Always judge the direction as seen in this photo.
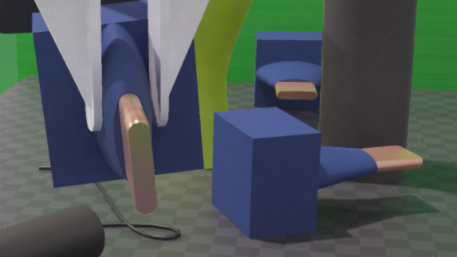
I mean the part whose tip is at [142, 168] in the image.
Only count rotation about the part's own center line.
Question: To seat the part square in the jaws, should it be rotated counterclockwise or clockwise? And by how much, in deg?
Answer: 6 degrees clockwise
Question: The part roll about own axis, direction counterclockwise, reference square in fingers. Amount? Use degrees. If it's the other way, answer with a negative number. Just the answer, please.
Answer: +6
